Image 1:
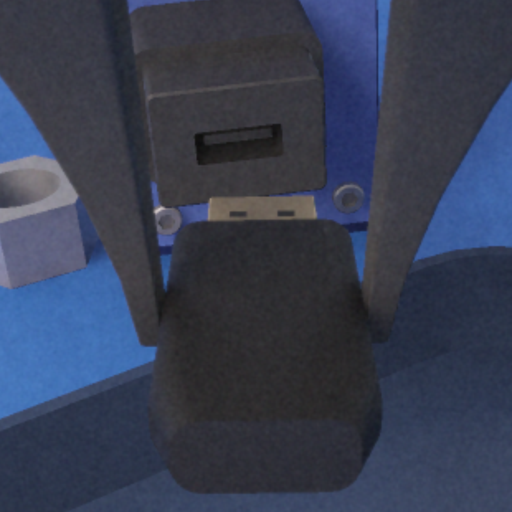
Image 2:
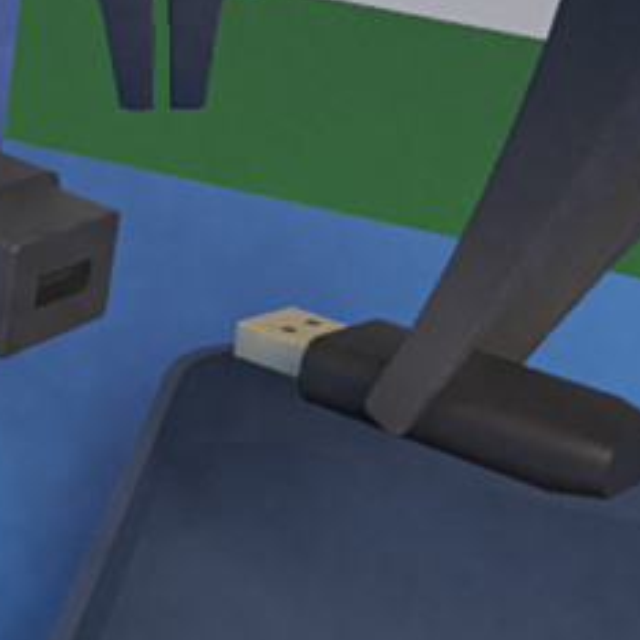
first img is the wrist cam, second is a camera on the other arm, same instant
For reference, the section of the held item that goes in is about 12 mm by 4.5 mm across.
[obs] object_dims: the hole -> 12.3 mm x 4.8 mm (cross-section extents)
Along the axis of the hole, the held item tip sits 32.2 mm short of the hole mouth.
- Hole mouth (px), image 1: [239, 144]
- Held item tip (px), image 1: [262, 214]
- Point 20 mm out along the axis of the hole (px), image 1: [255, 206]
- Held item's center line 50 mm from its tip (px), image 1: [265, 449]
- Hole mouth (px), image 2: [63, 283]
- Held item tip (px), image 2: [262, 330]
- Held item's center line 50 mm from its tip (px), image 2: [626, 457]
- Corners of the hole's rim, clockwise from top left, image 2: [38, 277], [92, 257], [87, 288], [33, 310]
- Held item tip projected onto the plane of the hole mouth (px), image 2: [67, 251]
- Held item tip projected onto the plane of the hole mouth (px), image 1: [235, 111]

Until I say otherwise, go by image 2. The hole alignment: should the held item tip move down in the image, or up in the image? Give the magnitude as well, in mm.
Down, 4 mm

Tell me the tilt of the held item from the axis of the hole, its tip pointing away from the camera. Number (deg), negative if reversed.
8

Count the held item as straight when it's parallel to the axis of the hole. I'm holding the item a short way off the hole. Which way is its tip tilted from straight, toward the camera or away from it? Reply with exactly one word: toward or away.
away

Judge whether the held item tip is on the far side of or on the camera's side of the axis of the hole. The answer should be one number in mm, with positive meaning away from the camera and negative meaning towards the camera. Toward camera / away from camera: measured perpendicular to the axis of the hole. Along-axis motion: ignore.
-2

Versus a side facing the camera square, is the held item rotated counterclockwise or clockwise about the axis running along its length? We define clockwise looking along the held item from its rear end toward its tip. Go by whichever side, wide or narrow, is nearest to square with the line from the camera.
Counterclockwise

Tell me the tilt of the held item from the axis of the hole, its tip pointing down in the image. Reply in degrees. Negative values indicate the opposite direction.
2

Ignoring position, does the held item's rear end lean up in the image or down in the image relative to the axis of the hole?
Up

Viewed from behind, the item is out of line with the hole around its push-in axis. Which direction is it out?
Clockwise

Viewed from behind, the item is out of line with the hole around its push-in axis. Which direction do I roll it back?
Counterclockwise

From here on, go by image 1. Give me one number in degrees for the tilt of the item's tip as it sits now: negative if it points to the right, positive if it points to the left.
-5°

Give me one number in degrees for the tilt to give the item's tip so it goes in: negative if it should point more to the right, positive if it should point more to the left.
+5°
